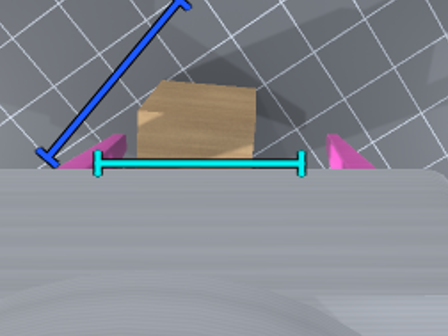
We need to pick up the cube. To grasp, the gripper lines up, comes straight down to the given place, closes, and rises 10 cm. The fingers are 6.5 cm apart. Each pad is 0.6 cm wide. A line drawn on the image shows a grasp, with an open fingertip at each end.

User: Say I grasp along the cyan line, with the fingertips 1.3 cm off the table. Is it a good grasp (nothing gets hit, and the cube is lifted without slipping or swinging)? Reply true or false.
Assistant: true
